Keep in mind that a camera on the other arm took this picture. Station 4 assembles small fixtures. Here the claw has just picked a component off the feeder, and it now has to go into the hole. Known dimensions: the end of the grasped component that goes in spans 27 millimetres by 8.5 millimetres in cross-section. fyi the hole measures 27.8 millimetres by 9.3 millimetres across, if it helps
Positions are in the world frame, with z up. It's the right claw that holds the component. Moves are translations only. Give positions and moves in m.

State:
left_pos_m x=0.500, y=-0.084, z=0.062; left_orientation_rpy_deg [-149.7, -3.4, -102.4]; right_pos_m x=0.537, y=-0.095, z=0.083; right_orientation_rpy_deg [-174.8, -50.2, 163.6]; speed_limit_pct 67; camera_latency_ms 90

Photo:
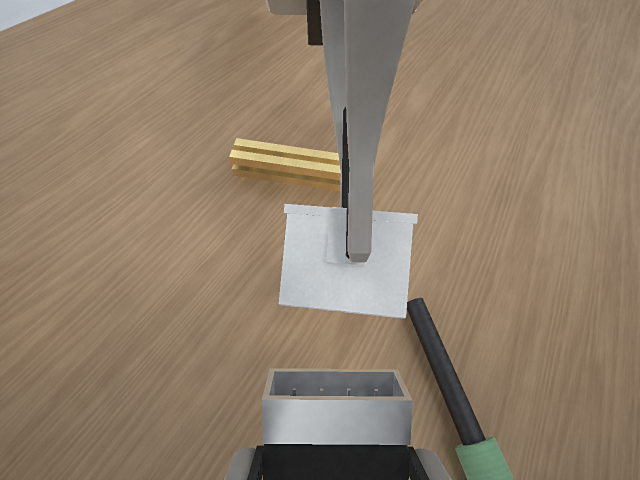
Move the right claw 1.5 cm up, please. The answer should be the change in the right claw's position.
x=0.000, y=0.000, z=0.015
